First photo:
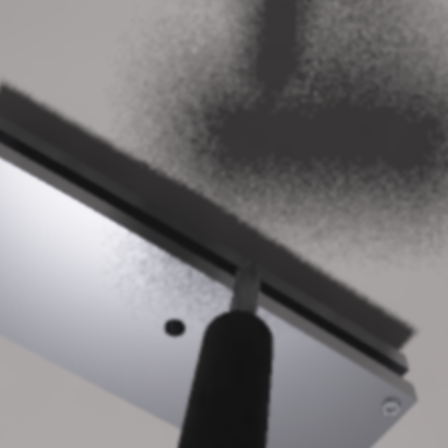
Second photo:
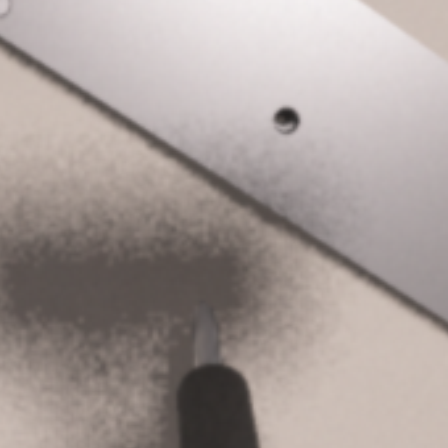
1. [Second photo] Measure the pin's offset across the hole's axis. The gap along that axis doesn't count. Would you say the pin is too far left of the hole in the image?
Yes
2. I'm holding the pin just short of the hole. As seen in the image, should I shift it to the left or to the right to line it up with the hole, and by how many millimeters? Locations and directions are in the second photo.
To the right, 17.5 mm
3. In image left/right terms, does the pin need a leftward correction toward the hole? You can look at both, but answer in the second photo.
No
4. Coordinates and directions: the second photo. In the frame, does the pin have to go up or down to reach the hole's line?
It has to go up in the frame.
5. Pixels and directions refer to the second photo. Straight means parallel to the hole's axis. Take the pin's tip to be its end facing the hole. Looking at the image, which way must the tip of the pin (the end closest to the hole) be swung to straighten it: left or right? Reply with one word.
right
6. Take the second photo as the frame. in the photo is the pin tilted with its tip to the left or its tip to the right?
left
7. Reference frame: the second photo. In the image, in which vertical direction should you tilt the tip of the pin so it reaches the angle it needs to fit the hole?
Down
